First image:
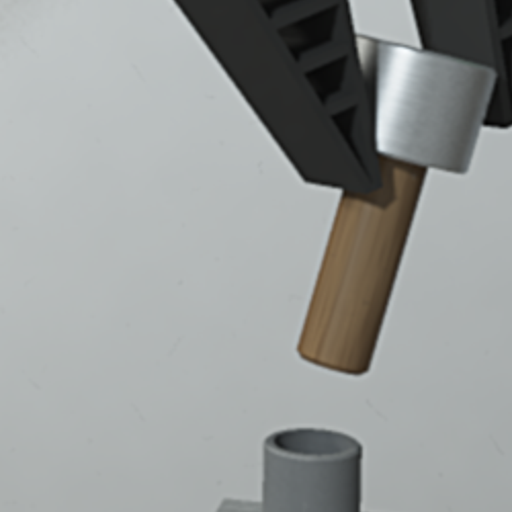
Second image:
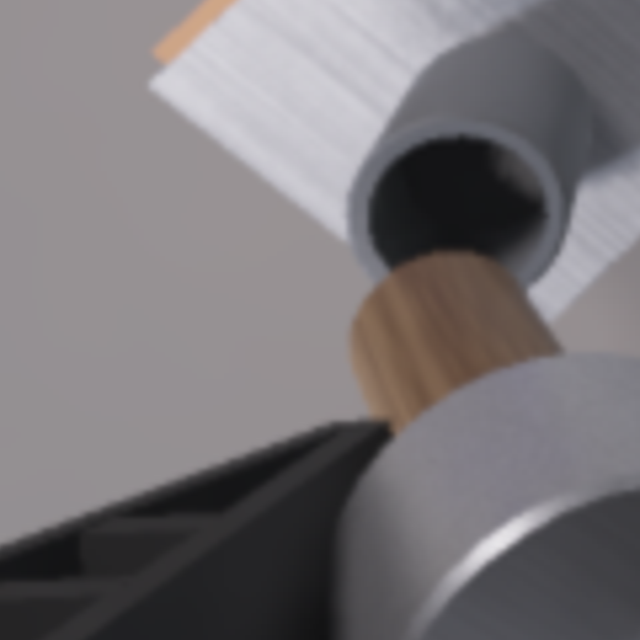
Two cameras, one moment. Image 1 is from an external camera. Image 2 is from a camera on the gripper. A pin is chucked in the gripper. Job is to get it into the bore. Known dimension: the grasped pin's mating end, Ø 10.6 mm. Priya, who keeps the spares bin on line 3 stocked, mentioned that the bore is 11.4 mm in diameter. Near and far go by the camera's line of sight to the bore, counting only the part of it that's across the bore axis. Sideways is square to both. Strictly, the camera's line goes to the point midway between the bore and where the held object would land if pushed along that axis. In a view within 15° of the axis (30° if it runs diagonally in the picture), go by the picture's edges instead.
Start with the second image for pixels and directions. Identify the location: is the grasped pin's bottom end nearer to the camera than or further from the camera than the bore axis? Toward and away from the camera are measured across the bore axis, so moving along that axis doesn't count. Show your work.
The second image: tip at (440, 329), bore at (458, 215)
The first image: tip at (330, 365), bore at (312, 442)
Let g be the gap along the axis, d the offset away from the second image's camera, and s the offset to the right in the second image
s ≈ 1.6 mm
In the second image it looks 6.9 mm out along the axis: 0.31 g + 0.95 d - 0.02 s = 6.9
In the first image it looks 11.1 mm out along the axis: 0.95 g - 0.3 d + 0.08 s = 11.1
Solving: g = 12.6 mm, d = 3.2 mm
Answer: Further

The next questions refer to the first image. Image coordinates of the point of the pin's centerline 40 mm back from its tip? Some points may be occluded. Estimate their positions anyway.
(408, 98)

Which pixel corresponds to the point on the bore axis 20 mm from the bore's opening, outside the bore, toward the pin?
(315, 310)

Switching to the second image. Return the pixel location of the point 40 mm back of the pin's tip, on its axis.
(594, 627)

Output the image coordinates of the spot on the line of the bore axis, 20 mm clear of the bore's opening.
(415, 316)

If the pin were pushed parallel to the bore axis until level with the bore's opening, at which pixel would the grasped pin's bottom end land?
(464, 265)

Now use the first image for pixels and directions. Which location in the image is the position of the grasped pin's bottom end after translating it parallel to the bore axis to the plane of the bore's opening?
(329, 449)
